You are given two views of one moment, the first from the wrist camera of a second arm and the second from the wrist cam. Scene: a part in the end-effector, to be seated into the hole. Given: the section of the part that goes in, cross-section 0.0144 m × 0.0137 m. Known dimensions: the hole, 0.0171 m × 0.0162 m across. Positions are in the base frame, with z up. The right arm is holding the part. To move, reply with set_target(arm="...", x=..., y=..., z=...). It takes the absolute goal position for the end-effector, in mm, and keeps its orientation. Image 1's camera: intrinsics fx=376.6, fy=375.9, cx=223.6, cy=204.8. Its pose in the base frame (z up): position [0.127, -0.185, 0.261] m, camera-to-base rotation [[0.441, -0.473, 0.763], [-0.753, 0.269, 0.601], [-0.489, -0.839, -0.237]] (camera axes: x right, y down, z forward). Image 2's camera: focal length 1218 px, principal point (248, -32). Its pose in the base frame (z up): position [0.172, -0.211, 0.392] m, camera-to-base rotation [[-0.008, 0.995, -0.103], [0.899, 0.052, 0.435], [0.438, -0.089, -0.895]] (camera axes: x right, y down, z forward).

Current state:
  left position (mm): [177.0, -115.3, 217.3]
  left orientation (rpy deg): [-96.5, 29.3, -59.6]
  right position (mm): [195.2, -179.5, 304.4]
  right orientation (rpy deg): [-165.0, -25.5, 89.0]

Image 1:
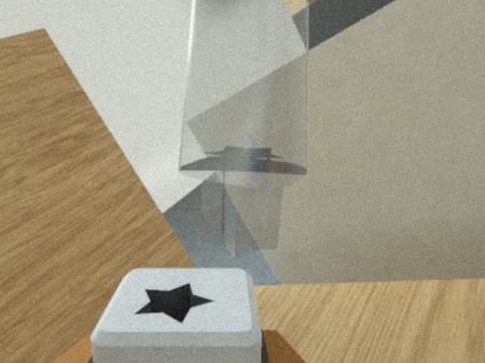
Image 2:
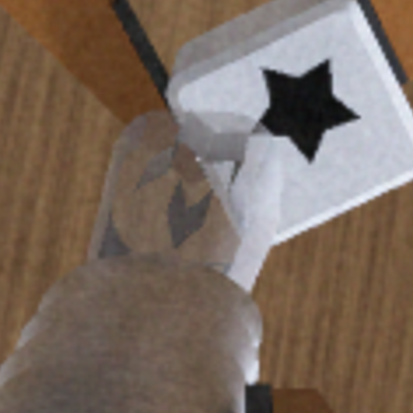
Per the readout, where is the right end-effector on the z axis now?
304.4

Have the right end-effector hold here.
set_target(arm="right", x=195.2, y=-179.5, z=304.4)
